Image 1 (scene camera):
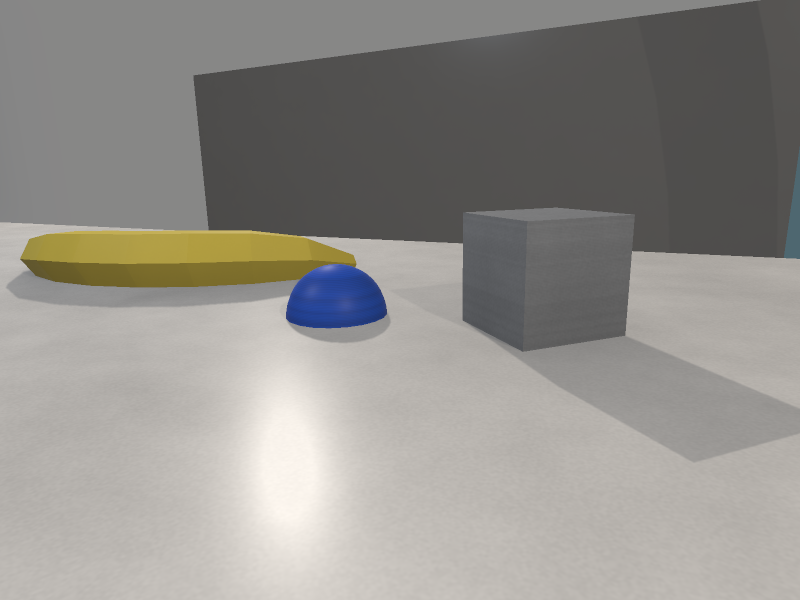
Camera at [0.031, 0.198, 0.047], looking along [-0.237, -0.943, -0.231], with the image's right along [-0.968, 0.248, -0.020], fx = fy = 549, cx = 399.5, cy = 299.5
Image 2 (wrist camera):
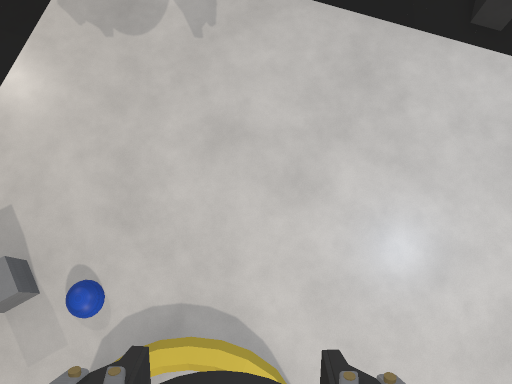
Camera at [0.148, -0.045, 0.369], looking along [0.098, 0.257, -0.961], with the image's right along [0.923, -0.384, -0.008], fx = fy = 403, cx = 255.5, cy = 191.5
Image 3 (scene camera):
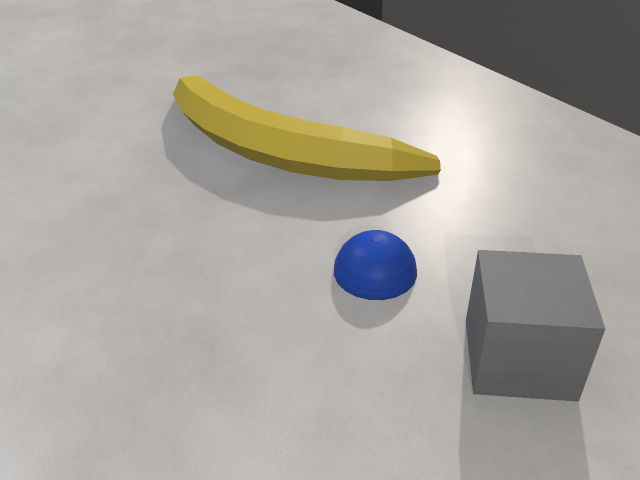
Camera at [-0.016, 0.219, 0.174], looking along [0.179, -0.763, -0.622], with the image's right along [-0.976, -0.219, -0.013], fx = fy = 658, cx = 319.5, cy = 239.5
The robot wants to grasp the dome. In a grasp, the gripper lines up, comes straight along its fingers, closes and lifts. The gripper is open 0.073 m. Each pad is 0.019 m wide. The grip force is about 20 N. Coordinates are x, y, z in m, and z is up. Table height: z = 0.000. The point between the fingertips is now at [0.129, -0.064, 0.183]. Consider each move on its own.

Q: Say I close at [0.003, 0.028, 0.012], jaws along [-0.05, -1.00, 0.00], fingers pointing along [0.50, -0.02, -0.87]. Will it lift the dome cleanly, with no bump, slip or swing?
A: No

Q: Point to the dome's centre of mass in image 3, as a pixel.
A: [375, 259]

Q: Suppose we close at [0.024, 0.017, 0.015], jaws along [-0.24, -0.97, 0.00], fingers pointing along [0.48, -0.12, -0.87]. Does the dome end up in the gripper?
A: No

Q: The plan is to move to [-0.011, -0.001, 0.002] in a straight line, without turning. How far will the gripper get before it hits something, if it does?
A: About 0.217 m
